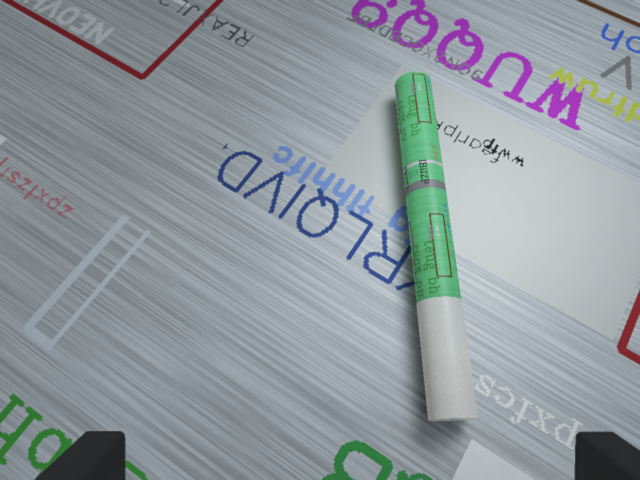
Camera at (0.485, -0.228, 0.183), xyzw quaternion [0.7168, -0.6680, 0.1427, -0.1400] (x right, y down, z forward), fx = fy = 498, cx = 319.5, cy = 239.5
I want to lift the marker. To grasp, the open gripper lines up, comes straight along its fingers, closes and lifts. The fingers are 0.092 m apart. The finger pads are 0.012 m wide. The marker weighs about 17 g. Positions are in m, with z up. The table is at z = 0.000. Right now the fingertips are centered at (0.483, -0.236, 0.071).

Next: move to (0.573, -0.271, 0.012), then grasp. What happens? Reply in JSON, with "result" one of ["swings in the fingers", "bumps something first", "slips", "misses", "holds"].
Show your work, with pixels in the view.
Open fingertips: (320, 210) and (558, 212)
Their height above the table: 0.012 m
Way in: clear.
The fingers overlap it by 0.007 m from their tips.
Width at the pads: 0.014 m
Once gripped, the pads press on it about 15° from head-on.
Weight: about 17 g
Center of mass: (430, 228)
The pads can hold that.
Answer: {"result": "holds"}
